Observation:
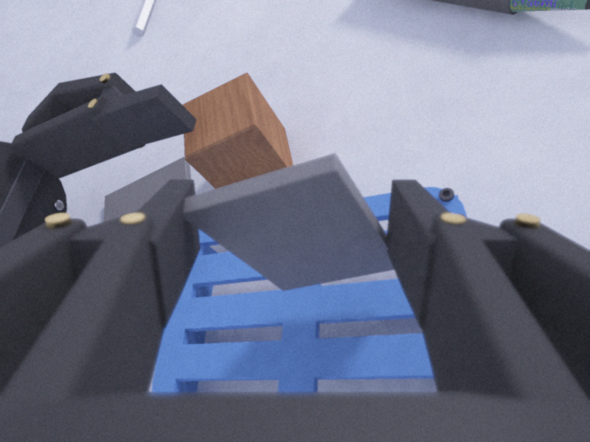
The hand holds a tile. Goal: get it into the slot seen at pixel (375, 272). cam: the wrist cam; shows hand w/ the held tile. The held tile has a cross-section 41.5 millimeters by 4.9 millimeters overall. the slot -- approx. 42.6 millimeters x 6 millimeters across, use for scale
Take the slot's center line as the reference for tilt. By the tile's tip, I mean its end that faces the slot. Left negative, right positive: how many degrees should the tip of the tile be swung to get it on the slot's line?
-2°
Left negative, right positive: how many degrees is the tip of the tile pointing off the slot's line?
2°
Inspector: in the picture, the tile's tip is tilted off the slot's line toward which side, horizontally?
Right
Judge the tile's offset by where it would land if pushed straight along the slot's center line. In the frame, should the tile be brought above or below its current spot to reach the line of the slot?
Above
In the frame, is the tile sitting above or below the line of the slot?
Below
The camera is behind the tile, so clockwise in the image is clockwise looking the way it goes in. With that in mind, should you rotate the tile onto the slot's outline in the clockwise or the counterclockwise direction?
Rotate it in the clockwise direction.
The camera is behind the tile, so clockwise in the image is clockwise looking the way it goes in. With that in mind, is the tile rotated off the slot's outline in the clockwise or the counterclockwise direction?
It's rotated off in the counterclockwise direction.
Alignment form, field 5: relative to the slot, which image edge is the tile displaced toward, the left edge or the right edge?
Left edge
